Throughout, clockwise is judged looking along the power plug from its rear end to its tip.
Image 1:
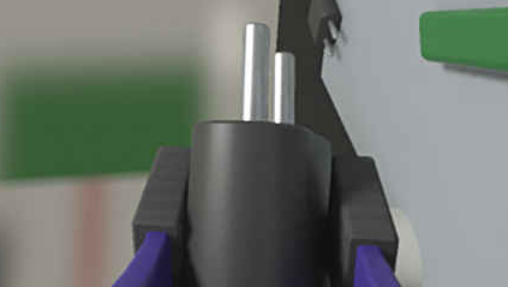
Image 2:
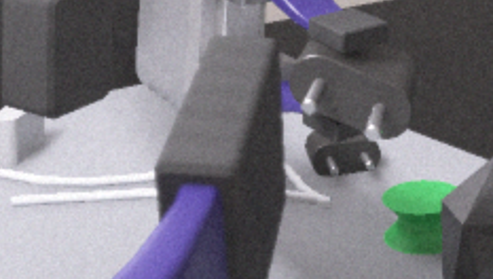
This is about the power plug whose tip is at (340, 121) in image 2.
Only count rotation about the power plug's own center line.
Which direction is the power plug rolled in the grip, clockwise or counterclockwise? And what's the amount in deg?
15.2 degrees counterclockwise
